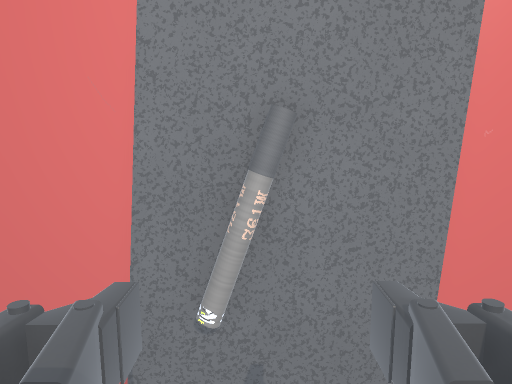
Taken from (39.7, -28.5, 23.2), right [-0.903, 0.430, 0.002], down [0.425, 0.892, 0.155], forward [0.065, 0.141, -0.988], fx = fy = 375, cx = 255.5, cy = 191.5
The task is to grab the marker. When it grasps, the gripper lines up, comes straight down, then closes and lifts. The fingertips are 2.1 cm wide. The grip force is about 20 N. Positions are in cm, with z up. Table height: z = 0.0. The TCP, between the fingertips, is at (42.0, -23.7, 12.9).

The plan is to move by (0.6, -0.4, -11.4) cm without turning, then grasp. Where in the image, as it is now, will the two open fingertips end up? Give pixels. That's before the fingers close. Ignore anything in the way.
(186, 222) and (299, 221)

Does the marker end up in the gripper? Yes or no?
No

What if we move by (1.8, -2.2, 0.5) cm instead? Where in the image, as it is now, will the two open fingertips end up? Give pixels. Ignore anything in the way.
(38, 283) and (285, 283)

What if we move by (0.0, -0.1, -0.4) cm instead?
(142, 307) and (364, 307)

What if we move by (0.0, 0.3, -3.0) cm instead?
(168, 282) and (349, 281)

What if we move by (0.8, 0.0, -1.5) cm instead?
(131, 304) and (334, 303)

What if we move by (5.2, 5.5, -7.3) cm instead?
(144, 378) and (275, 377)
